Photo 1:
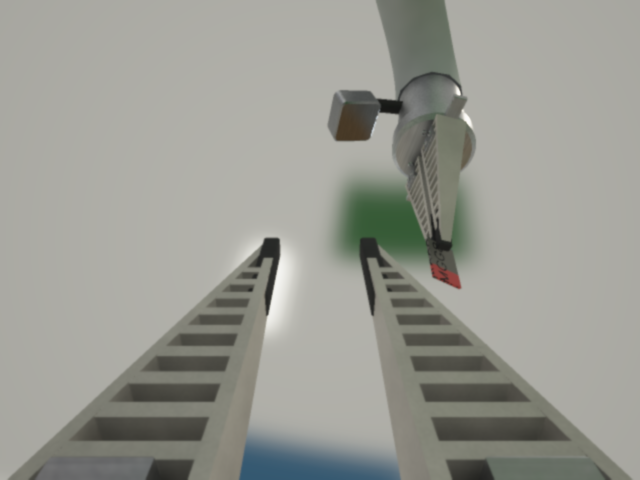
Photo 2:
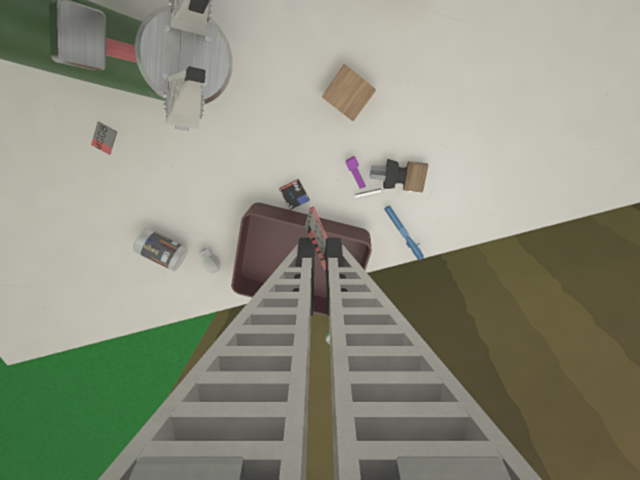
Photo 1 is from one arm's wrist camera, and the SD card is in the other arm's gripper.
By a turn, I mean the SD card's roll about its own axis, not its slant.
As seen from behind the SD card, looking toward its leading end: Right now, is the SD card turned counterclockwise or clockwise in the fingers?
Counterclockwise
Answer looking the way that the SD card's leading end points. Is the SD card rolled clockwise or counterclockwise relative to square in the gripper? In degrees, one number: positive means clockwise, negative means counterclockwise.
-22.2
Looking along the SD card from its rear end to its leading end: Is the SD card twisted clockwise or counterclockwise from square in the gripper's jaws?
Counterclockwise
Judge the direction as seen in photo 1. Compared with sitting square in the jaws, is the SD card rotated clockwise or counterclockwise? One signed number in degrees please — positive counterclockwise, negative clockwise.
-22.2
